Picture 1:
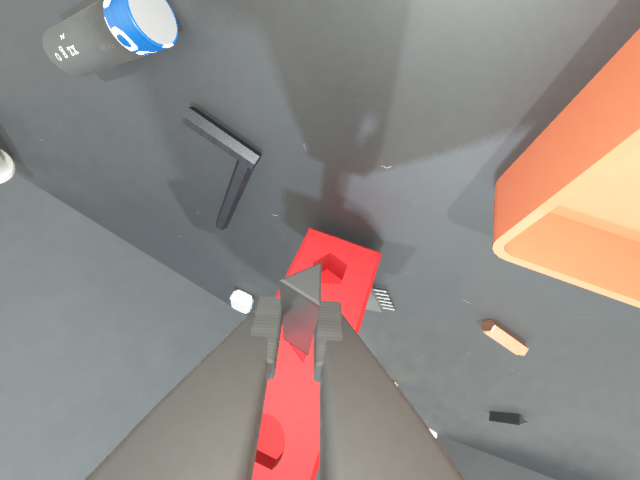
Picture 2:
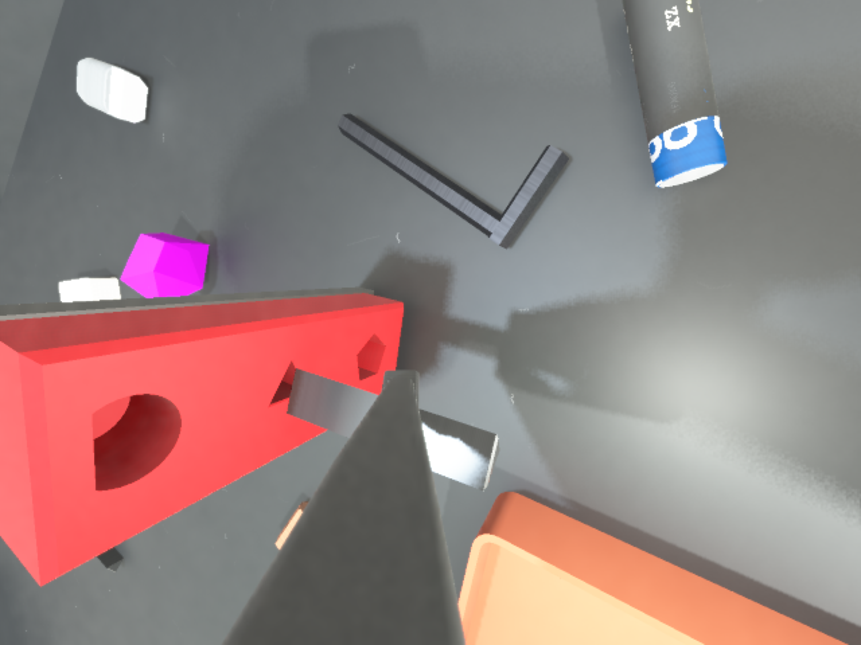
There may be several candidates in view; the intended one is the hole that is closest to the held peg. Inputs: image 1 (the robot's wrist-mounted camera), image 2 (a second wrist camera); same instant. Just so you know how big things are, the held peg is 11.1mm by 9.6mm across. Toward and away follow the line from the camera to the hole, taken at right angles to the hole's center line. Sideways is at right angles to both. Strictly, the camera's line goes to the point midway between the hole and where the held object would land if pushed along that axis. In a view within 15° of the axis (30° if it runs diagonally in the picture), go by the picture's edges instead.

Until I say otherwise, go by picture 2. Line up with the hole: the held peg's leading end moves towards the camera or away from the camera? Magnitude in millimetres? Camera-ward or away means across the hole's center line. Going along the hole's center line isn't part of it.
0.0 mm
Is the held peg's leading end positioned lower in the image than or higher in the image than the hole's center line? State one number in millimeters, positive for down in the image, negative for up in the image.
-0.1
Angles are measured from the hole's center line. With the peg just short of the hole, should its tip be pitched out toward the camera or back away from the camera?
Back away from the camera
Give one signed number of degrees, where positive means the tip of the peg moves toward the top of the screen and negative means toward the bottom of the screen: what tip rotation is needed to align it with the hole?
2.4
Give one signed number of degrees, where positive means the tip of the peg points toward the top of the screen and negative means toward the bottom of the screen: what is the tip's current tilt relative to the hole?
-2.4
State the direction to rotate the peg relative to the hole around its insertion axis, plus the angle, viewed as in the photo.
clockwise, 19.0°
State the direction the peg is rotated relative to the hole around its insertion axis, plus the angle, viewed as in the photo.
counterclockwise, 19.0°
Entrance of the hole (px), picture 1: (300, 341)
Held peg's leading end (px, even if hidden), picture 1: (300, 340)
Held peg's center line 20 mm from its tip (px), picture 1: (302, 322)
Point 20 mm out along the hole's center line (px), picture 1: (300, 330)
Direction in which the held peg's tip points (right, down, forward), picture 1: [-0.09, 0.58, 0.81]
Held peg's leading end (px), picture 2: (299, 388)
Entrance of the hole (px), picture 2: (290, 385)
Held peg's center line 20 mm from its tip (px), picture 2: (369, 413)
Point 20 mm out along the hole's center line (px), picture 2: (355, 412)
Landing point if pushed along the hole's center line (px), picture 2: (291, 385)
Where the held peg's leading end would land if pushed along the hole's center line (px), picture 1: (300, 341)
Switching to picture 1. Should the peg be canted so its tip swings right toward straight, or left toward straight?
Right
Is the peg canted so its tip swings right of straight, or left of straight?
Left
